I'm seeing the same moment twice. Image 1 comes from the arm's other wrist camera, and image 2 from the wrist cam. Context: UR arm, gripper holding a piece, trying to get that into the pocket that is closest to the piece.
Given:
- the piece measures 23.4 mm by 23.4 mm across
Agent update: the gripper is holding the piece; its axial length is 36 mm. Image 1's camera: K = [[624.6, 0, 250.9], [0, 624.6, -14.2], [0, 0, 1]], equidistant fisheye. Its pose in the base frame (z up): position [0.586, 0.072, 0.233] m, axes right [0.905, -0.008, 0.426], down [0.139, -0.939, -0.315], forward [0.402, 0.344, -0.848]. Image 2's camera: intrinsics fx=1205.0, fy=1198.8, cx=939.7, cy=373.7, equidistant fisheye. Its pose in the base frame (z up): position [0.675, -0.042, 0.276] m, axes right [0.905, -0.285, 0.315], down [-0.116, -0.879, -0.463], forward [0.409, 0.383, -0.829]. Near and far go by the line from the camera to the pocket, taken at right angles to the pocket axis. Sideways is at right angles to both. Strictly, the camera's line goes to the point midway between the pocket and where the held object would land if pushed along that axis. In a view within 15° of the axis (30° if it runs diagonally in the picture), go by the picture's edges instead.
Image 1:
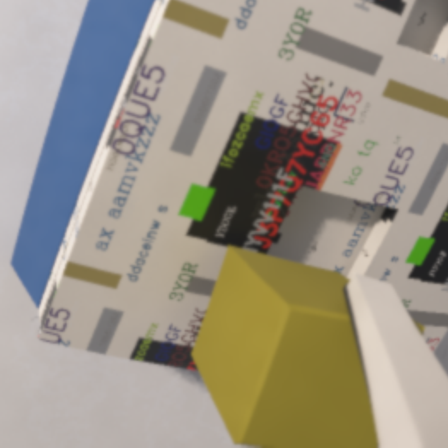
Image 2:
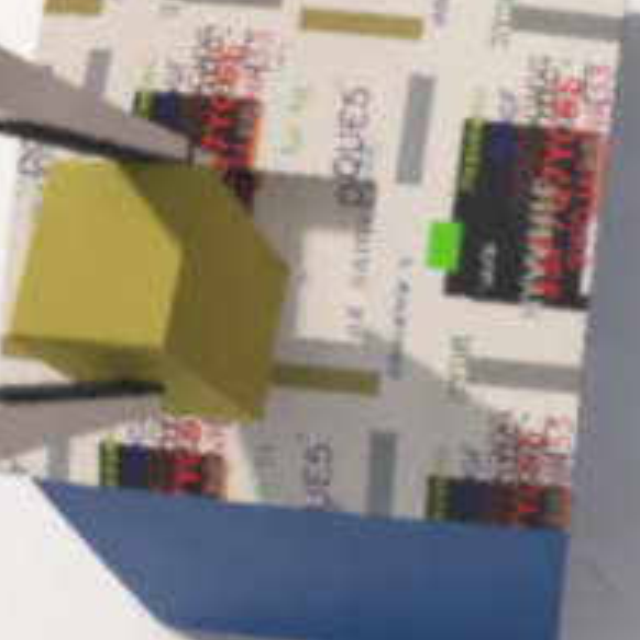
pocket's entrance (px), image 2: [291, 253]
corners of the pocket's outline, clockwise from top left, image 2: [226, 166], [378, 180], [360, 342], [209, 328]
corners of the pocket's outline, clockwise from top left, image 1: [300, 185], [399, 209], [348, 300], [250, 285]
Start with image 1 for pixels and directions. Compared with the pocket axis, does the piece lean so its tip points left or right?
left
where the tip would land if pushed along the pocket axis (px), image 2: [218, 338]
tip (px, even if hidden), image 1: [265, 312]
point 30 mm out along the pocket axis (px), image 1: [391, 339]
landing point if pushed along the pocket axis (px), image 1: [255, 291]
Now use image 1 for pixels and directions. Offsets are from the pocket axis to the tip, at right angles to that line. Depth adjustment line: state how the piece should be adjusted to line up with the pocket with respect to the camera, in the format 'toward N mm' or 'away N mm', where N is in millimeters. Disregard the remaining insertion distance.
toward 1 mm
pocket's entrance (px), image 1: [326, 248]
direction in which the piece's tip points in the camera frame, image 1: [-0.26, 0.16, 0.95]
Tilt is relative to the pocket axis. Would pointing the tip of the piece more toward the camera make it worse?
No
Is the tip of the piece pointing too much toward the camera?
No
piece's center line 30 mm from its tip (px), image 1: [321, 374]
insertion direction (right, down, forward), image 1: [-0.26, -0.18, 0.95]
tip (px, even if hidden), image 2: [204, 339]
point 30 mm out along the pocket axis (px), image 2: [240, 242]
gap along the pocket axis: 7 mm
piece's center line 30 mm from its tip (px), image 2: [121, 266]
